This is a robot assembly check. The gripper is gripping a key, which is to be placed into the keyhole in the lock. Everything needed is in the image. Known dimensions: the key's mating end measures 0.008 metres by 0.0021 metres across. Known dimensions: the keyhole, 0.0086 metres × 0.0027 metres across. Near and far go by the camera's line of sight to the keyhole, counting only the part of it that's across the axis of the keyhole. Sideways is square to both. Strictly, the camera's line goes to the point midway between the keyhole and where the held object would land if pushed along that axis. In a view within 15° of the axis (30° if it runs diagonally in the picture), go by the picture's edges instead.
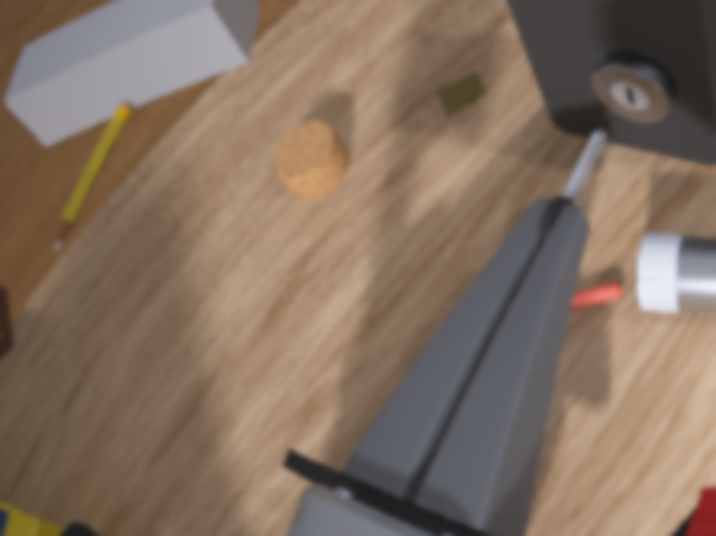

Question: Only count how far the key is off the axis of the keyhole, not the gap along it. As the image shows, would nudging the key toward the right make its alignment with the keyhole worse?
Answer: No

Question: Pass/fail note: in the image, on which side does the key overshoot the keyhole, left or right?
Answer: Left
